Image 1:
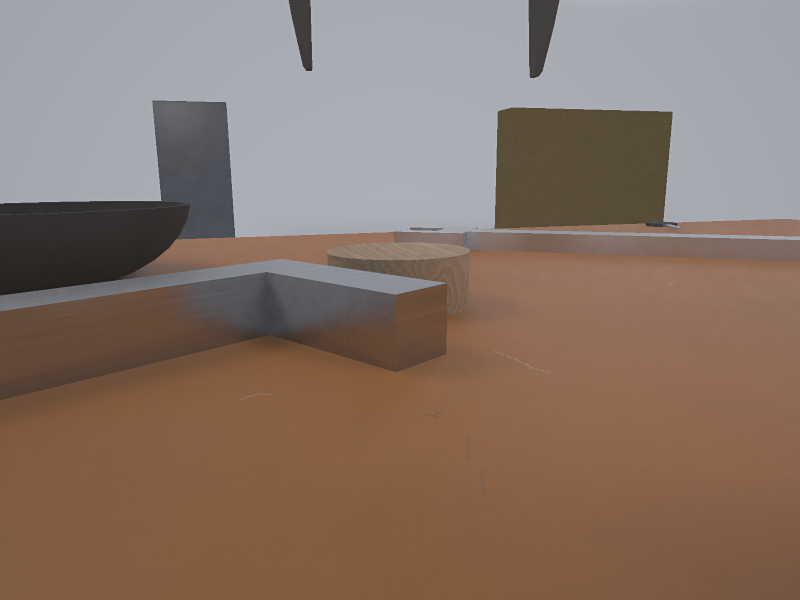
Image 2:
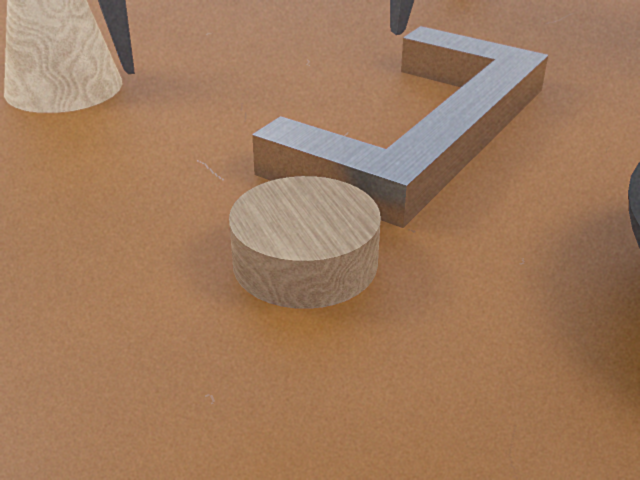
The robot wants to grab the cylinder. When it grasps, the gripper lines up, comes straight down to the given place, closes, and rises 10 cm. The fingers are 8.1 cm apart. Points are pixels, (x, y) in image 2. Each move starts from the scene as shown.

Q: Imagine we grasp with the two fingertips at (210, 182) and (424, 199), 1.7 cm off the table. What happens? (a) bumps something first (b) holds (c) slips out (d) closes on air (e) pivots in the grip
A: c

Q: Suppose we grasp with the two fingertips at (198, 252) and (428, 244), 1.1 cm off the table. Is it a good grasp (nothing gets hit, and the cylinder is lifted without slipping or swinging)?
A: Yes

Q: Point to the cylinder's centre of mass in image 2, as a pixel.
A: (305, 238)

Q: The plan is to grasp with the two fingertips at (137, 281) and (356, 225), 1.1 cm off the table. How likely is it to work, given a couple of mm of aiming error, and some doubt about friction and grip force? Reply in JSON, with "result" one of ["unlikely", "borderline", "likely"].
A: {"result": "unlikely"}

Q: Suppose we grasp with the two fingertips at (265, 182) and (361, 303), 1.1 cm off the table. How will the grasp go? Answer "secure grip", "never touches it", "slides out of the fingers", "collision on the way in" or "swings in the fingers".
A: secure grip

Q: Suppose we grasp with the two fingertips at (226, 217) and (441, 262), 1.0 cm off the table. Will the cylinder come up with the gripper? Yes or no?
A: Yes
